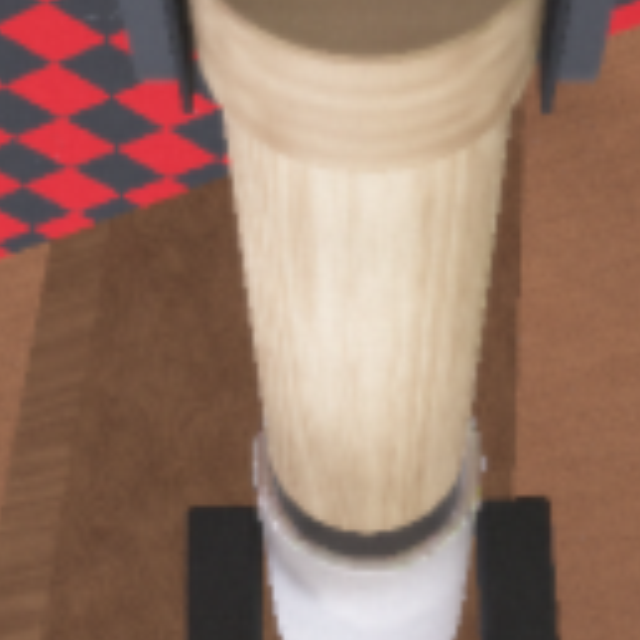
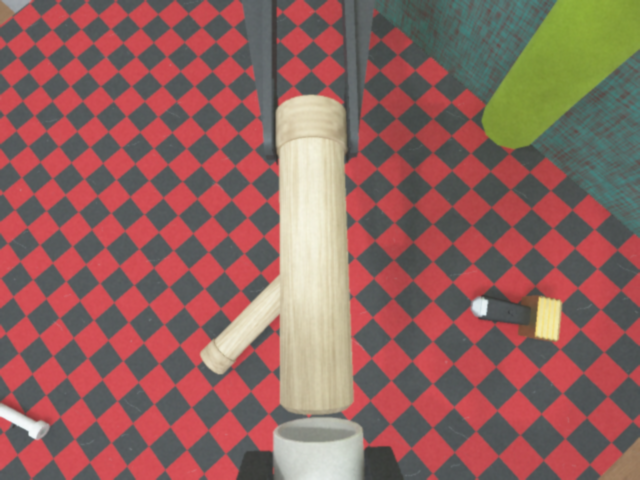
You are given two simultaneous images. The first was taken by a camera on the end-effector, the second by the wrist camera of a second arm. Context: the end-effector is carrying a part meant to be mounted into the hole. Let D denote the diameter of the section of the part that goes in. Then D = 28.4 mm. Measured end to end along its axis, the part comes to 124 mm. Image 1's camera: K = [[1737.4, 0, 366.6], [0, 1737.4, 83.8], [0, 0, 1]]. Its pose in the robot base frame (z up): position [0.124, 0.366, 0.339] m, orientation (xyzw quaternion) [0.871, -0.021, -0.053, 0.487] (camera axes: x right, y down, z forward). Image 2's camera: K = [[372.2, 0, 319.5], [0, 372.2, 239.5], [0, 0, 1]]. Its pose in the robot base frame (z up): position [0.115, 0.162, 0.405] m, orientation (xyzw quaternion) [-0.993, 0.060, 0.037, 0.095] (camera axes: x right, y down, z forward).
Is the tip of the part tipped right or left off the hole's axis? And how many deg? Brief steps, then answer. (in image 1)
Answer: Tip at (367,440)
50 mm back along its center line: (367,288)
If it were straight, that would be at (367,288)
The difference has a component of 0.0 px right
At about 8.35 px/mm, that's 0.0 / 8.35 = 0.0 mm
Its back end leans asin(0.0 / 50) = 0° that way
Answer: 0°
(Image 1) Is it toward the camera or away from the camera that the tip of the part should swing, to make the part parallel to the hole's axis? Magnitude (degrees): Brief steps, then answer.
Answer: If it were straight, the part would be seen about 21° from end-on
It's seen about 21° from end-on
Its back end leans 21 - 21 = 0°
Answer: 0°
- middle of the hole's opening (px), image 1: (368,459)
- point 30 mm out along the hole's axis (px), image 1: (368,380)
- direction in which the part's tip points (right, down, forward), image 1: [0.00, 0.54, 0.84]
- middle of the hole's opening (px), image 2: (318,428)
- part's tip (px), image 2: (317,406)
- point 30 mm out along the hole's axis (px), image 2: (316,347)
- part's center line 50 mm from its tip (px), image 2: (314,277)
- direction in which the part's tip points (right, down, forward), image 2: [0.02, 0.98, -0.20]
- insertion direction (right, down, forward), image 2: [0.02, 0.98, -0.20]
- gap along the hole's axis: 8.0 mm
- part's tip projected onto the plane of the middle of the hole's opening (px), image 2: (317,428)
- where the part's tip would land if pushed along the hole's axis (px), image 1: (367,459)
